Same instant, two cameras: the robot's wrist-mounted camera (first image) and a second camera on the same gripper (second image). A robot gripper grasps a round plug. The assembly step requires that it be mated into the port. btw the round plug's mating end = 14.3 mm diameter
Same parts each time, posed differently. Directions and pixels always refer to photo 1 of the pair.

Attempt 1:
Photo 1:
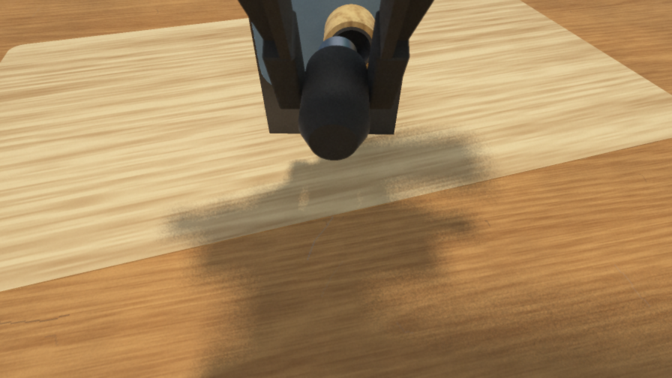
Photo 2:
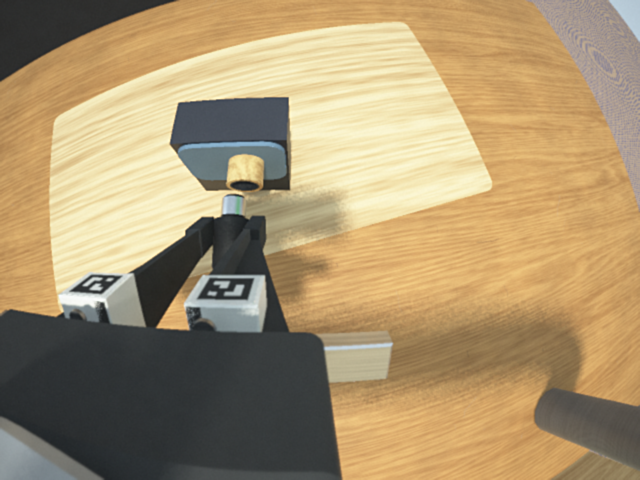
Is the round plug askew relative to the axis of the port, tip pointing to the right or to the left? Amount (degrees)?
right, 1 degree

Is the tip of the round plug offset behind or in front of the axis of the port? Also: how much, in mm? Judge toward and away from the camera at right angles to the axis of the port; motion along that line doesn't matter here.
in front, 3 mm

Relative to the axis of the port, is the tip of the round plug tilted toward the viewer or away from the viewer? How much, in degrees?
toward, 2 degrees

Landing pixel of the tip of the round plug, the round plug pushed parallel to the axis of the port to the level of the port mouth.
[337, 43]

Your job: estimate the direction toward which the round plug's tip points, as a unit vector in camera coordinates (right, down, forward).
[0.03, -0.77, 0.63]

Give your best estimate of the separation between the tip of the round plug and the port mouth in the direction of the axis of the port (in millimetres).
7 mm

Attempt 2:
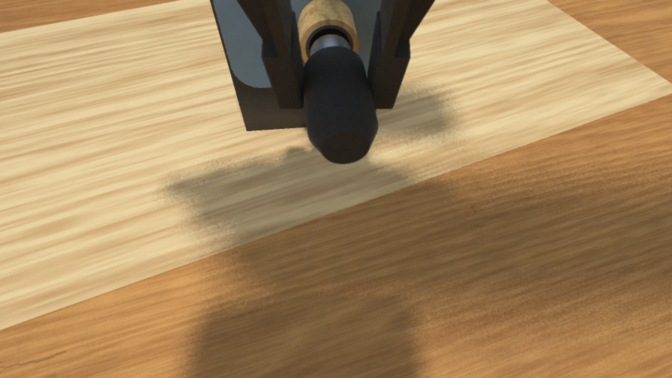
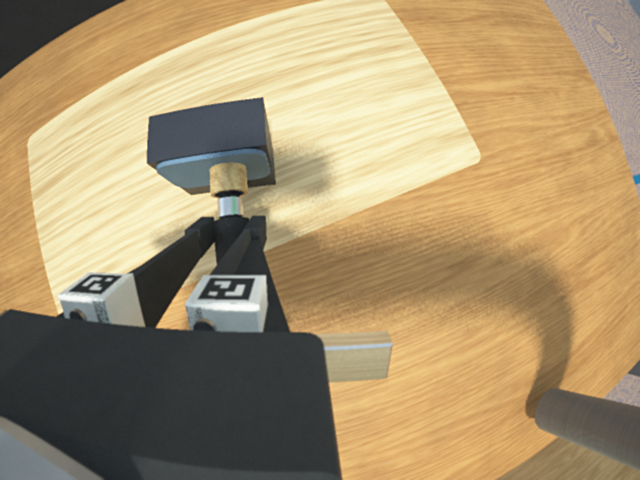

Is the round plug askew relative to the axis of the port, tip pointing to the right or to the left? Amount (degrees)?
0 degrees

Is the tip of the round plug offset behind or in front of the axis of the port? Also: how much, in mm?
0 mm

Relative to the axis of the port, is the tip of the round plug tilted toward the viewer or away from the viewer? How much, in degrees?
0 degrees

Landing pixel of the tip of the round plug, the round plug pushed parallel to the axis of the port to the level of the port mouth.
[329, 47]

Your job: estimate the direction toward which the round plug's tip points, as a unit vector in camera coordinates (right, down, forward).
[-0.11, -0.81, 0.58]

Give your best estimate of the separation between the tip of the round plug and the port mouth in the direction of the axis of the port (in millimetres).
1 mm

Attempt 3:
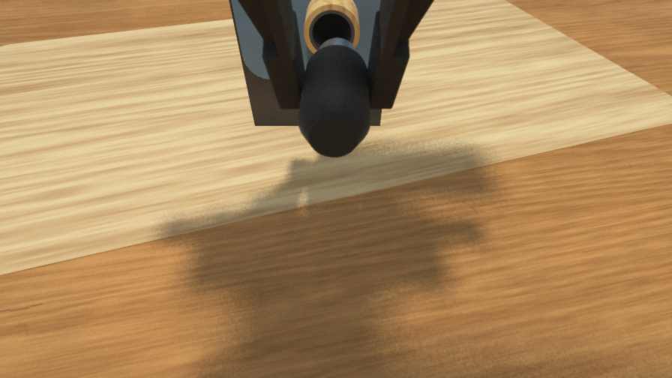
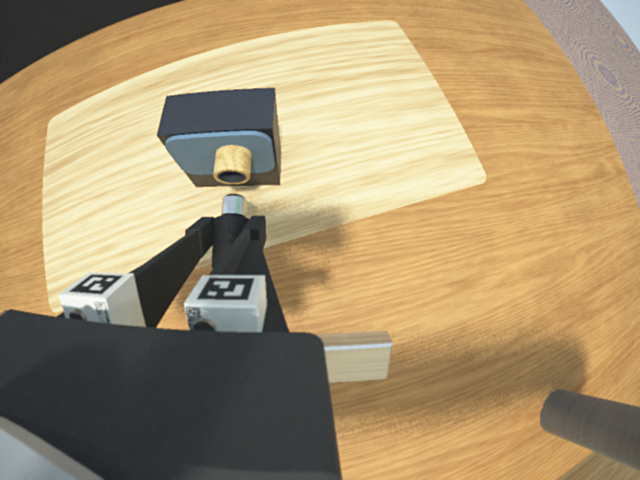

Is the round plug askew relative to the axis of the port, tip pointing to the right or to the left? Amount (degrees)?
right, 1 degree

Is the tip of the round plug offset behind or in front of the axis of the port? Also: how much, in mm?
behind, 3 mm

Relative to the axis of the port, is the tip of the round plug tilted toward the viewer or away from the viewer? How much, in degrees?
toward, 1 degree

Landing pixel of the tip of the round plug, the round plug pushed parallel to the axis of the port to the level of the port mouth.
[337, 41]

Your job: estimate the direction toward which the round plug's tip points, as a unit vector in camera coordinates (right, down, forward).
[0.03, -0.74, 0.67]

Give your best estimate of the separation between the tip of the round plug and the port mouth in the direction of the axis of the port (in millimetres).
11 mm

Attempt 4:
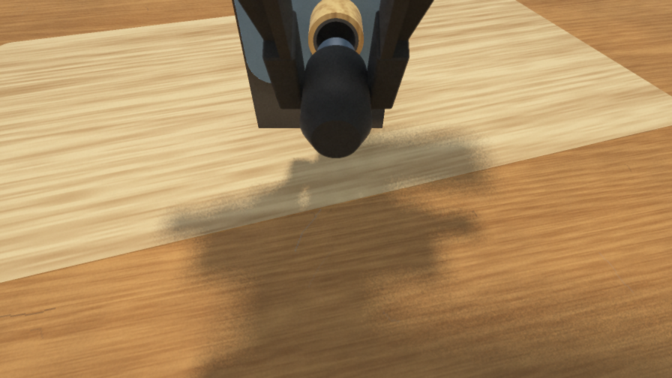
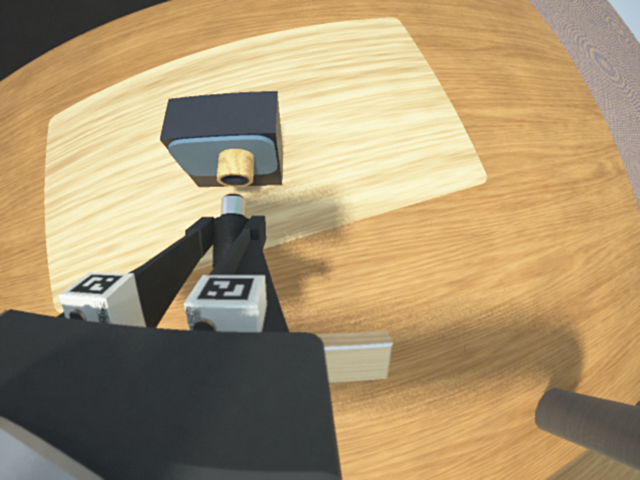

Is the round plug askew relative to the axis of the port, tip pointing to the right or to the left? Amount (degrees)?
0 degrees

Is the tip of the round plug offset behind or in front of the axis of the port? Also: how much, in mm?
0 mm

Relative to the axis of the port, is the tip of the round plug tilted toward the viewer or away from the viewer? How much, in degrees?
0 degrees

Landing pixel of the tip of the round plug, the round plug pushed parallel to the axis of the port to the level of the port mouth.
[335, 41]

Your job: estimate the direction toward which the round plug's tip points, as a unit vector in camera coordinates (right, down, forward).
[0.00, -0.75, 0.66]

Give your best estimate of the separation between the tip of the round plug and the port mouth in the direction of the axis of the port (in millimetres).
10 mm

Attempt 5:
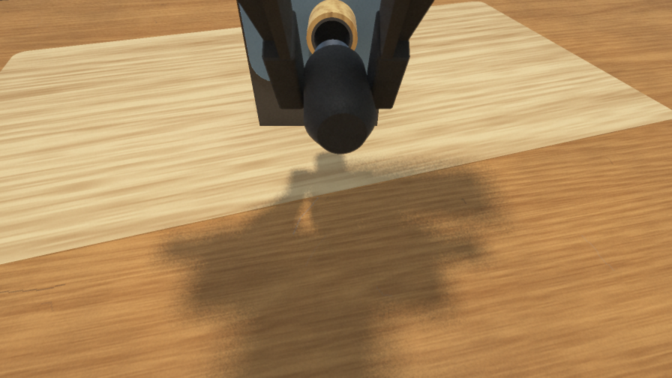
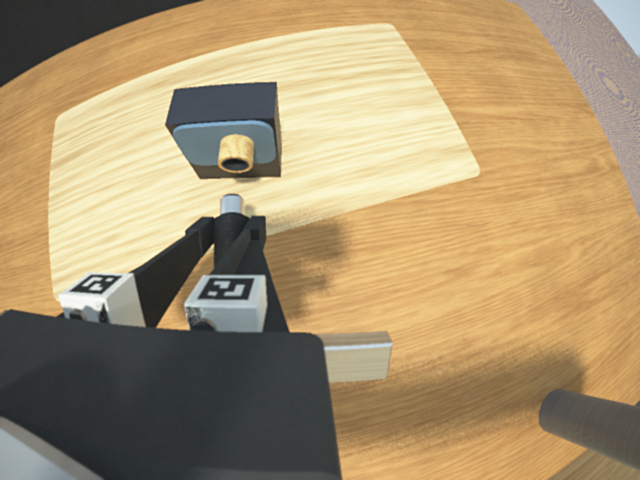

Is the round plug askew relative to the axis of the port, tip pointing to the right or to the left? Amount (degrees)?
left, 4 degrees

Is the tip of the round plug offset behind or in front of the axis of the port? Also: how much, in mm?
in front, 3 mm

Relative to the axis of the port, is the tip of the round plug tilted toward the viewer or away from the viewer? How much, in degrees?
0 degrees

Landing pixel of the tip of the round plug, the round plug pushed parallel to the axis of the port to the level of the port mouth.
[332, 32]

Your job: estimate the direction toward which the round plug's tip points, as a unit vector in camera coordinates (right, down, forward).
[-0.06, -0.71, 0.70]

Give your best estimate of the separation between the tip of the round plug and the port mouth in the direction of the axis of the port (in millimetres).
22 mm
